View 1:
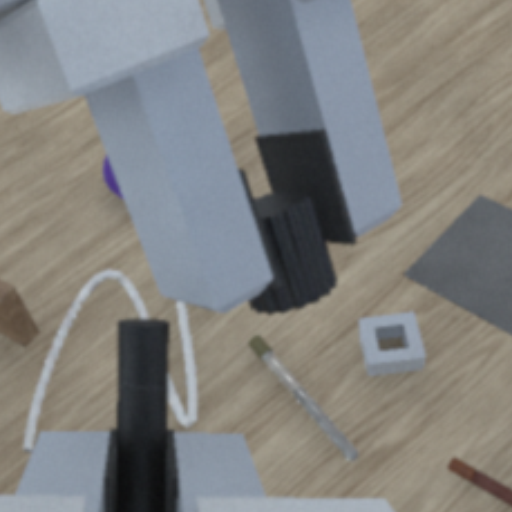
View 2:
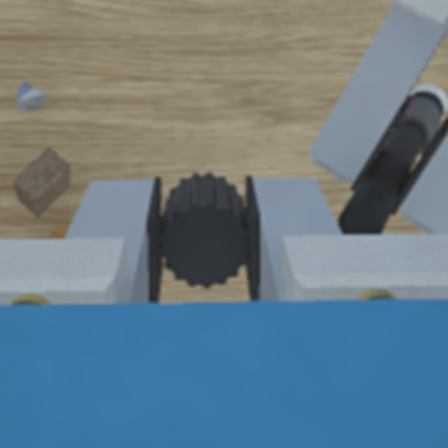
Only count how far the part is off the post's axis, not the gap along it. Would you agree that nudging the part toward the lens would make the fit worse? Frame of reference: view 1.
No
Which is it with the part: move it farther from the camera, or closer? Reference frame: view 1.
Move it closer to the camera, 15.4 mm.
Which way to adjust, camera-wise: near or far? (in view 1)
Near.
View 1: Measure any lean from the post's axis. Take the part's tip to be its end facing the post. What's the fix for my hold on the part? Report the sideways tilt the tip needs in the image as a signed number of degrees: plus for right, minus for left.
-19.8°
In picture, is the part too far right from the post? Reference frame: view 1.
Yes
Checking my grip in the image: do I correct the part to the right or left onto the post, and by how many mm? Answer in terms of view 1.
Left, 23.6 mm
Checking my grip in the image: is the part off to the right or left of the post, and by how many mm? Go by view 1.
Right, 23.6 mm
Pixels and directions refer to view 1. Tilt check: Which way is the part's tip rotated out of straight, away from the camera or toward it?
The tip is rotated 14.4° away from the camera.
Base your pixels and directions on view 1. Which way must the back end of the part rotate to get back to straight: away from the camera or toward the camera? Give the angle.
Away from the camera, 14.4°
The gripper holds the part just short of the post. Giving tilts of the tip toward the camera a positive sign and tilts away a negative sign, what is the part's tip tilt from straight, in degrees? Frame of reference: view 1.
-14.4°
